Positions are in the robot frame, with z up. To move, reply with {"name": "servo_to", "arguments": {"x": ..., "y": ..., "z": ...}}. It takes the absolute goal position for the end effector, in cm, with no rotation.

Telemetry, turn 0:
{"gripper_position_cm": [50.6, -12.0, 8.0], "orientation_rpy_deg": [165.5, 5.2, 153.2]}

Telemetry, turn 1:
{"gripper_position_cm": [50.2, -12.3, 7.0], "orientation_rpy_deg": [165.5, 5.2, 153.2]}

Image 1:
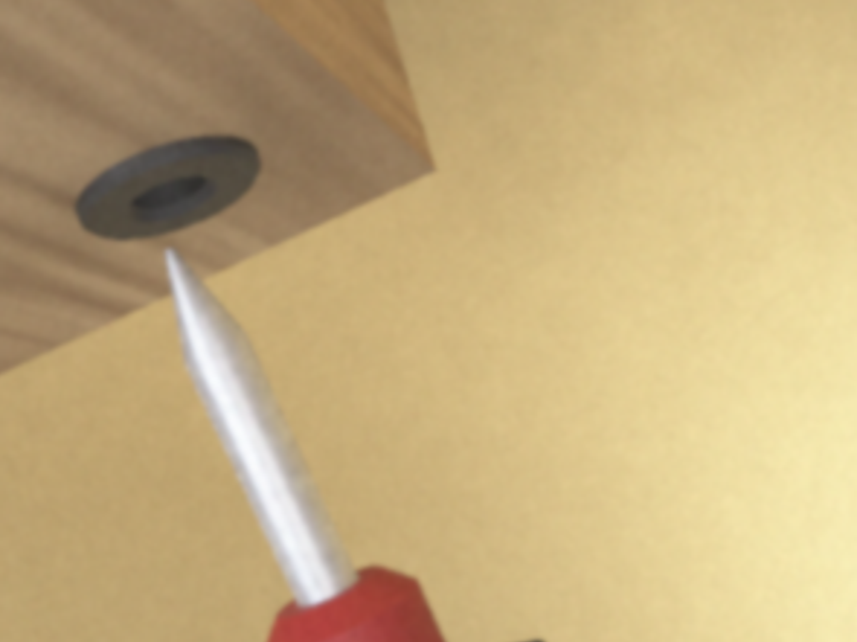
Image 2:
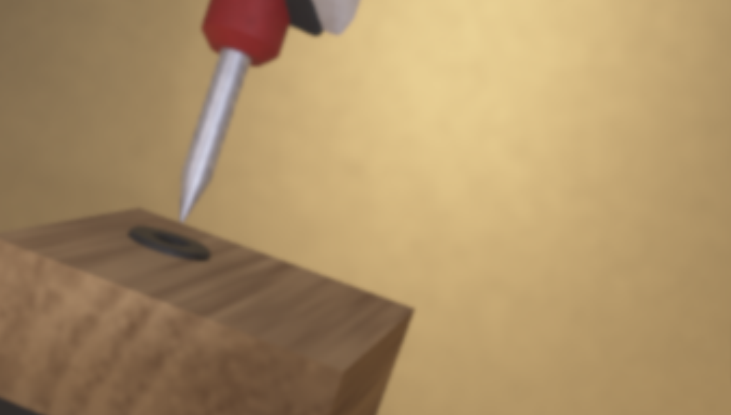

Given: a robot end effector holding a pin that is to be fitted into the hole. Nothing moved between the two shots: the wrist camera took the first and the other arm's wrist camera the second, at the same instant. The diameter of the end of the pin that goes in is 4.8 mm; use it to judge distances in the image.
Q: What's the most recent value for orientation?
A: [165.5, 5.2, 153.2]
